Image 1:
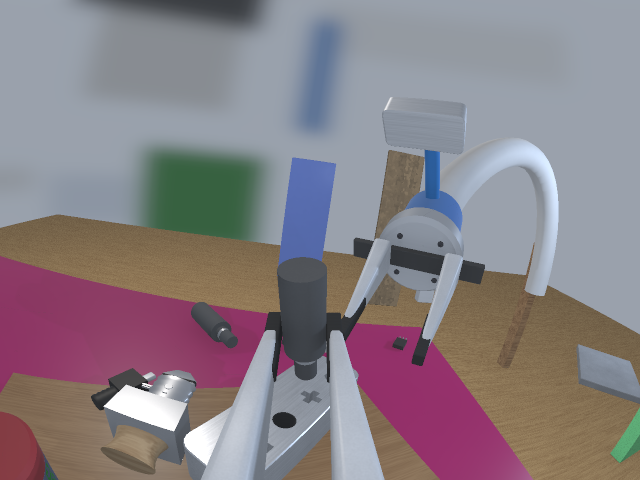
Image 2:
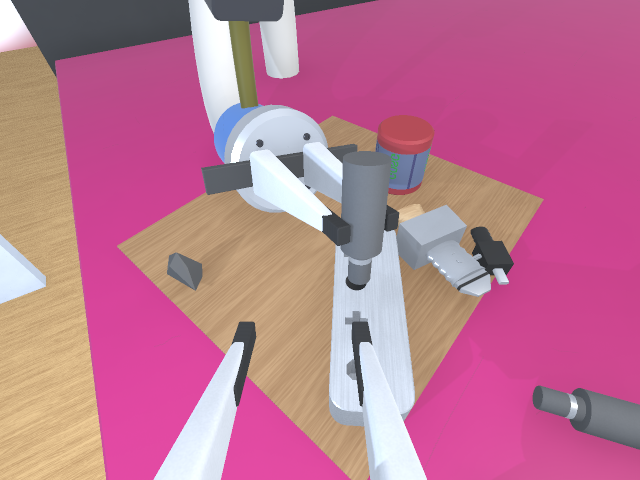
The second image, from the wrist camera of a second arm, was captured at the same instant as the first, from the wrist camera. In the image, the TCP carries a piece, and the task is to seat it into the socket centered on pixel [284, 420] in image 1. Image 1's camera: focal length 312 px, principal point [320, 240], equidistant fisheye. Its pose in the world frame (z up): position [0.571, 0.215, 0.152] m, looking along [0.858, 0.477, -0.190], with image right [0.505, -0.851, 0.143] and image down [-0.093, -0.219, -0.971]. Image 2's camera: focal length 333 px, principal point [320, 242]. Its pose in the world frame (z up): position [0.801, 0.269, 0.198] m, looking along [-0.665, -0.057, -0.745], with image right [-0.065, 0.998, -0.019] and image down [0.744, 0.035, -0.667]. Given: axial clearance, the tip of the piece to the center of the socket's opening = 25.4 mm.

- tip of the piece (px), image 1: [306, 372]
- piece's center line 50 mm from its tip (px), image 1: [303, 298]
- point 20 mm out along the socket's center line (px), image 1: [287, 393]
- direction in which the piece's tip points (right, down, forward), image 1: [0.00, 0.90, 0.43]
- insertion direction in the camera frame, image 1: [-0.14, 0.97, 0.19]
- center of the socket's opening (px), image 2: [356, 281]
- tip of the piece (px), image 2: [358, 278]
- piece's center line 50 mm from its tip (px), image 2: [364, 190]
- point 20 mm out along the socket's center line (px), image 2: [358, 261]
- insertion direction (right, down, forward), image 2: [0.02, 0.67, 0.74]
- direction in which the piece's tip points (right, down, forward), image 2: [0.01, 0.85, 0.53]
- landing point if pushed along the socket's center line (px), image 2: [356, 303]
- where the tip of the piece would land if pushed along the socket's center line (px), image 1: [300, 406]

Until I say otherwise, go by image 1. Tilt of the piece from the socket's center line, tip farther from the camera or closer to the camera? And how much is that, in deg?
farther, 14.6°

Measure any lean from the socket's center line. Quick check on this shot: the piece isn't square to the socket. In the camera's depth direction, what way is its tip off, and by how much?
Away from the camera, 14.6°

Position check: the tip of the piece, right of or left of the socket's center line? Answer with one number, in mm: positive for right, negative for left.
7.9

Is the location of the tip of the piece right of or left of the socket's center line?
right

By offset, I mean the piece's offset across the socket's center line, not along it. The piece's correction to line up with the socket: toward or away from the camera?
Toward

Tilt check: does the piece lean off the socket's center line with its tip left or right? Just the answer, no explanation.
right

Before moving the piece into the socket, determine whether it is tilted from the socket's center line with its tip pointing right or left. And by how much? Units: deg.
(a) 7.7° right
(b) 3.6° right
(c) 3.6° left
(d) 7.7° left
a

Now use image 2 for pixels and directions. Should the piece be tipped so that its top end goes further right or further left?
right

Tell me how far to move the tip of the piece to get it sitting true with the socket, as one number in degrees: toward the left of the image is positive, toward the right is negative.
1.9°
